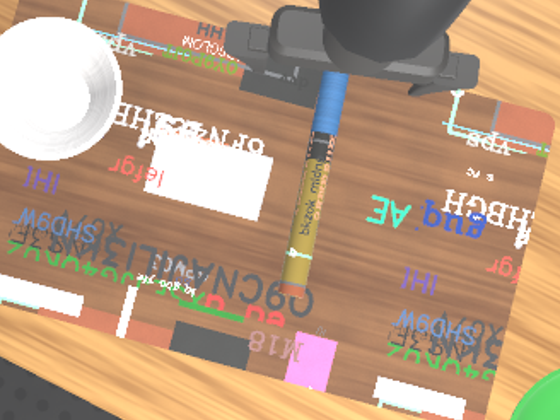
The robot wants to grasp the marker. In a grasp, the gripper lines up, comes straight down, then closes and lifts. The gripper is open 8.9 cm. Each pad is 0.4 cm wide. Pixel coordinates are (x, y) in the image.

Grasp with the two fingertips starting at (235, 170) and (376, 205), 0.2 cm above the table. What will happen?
It's held firmly, and lifts cleanly.
